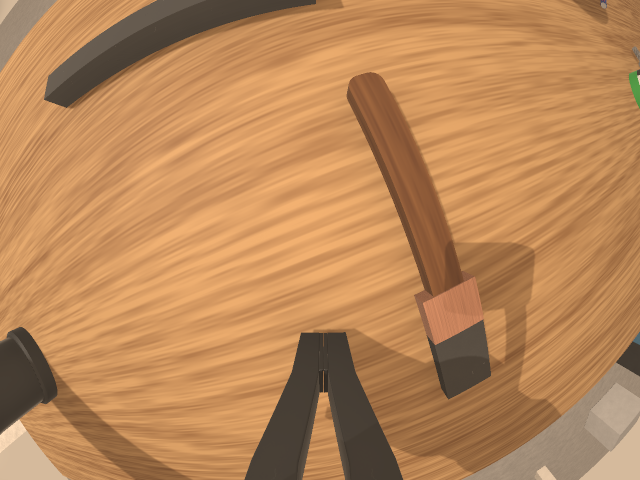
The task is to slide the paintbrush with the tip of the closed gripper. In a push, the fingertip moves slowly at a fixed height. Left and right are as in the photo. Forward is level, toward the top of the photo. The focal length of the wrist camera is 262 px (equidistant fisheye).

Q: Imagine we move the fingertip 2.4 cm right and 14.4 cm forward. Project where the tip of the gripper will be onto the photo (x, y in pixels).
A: (370, 60)

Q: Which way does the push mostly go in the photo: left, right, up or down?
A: up

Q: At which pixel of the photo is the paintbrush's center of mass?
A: (439, 270)

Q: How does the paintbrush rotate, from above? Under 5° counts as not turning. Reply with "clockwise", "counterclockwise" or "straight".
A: clockwise
